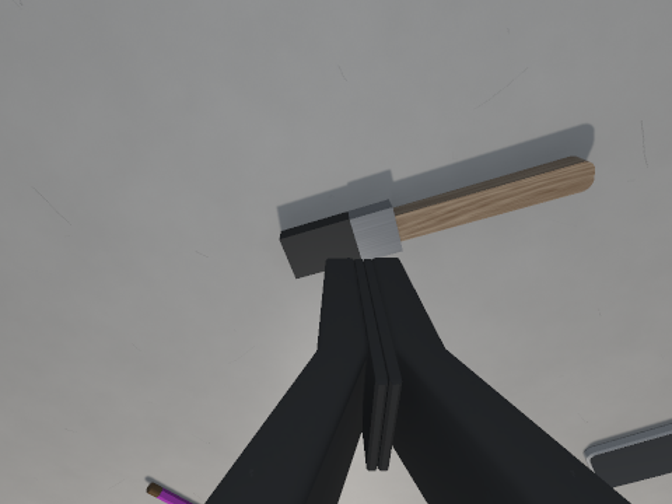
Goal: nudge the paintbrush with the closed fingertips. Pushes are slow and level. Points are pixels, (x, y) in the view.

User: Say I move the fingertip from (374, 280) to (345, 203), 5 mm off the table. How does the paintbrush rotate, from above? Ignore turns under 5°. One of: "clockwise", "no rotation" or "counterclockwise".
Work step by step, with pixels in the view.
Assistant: In the view, it goes mostly up.
The center of mass is at (409, 221).
The push's line passes left of the center of mass.
Pushing up, left of the center of mass, turns it clockwise.
Answer: clockwise
